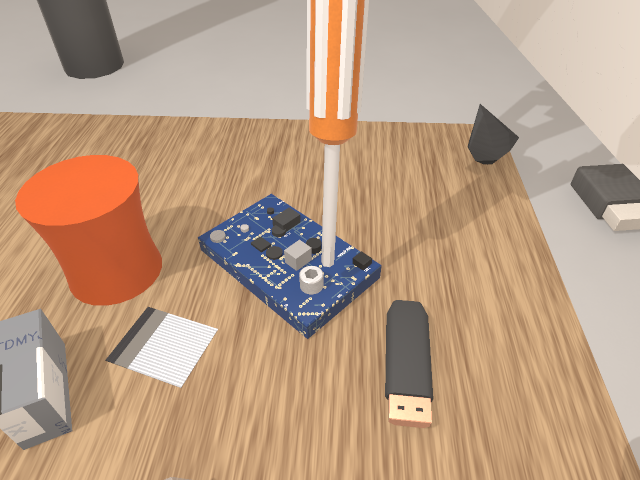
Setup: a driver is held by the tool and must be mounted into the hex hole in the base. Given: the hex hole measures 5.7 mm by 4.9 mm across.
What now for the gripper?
Tilt the driver's tail end 8° towards the camera, pivoting on its bottom. Shift the driver 0.0066 m left. Then push it straight in.
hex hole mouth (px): [311, 273]
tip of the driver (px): [327, 263]
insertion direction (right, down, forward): [0.00, 0.72, 0.70]
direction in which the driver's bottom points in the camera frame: [-0.02, 0.81, 0.59]
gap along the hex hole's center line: 0.0056 m
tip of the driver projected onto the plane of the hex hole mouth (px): [327, 273]
